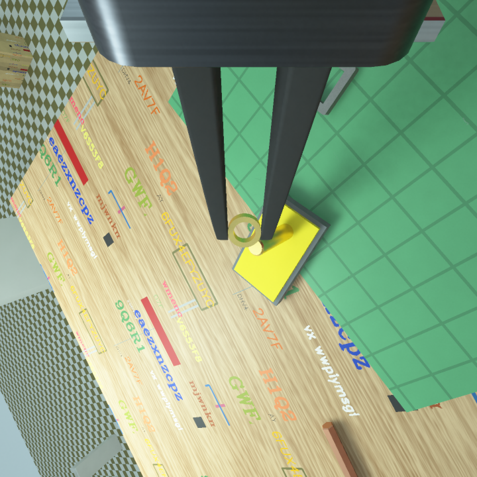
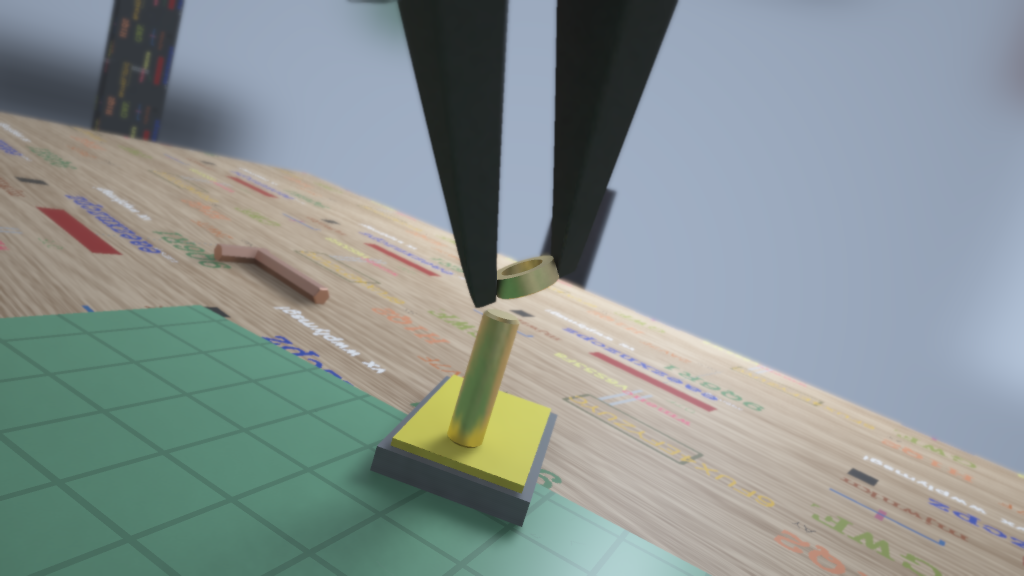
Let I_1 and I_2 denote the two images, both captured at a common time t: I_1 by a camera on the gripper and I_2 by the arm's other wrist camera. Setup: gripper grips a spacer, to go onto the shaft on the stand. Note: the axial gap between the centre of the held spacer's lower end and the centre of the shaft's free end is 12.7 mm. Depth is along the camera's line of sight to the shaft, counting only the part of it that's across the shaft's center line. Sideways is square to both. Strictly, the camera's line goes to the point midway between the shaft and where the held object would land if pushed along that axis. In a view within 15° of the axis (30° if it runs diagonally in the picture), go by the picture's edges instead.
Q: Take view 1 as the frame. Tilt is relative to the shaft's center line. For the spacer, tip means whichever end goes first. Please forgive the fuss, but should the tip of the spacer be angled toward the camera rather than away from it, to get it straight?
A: Yes
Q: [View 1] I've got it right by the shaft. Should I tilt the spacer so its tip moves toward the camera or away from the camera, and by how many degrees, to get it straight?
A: Tip toward the camera, 27°
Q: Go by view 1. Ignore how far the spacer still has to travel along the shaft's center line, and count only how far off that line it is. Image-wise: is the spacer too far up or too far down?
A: Too far up
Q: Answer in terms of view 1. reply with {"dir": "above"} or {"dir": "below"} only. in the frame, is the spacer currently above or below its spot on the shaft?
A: {"dir": "above"}
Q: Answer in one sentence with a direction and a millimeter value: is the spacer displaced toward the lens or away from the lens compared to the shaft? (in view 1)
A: It is displaced 8.0 mm toward the lens.
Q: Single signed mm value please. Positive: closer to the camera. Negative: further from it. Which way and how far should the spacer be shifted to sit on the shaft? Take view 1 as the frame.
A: -8.0
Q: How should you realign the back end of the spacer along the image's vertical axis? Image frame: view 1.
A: Tilt it up
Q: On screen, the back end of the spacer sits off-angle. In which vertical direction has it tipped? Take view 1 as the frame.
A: Down
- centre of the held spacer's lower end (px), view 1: (244, 228)
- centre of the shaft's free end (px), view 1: (255, 247)
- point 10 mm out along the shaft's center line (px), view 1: (245, 252)
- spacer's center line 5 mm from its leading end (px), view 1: (244, 231)
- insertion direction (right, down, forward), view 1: [0.56, -0.25, 0.79]
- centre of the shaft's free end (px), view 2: (502, 314)
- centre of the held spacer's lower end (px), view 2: (528, 287)
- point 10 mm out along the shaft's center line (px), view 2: (512, 282)
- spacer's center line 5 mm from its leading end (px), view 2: (522, 270)
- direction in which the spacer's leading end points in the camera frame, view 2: [0.30, 0.92, 0.24]
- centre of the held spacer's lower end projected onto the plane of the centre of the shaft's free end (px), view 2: (514, 329)
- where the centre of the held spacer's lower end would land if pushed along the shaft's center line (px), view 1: (256, 223)
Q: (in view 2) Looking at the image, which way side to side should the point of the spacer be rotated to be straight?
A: Left
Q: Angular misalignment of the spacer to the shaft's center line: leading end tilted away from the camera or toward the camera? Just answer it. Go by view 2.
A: away
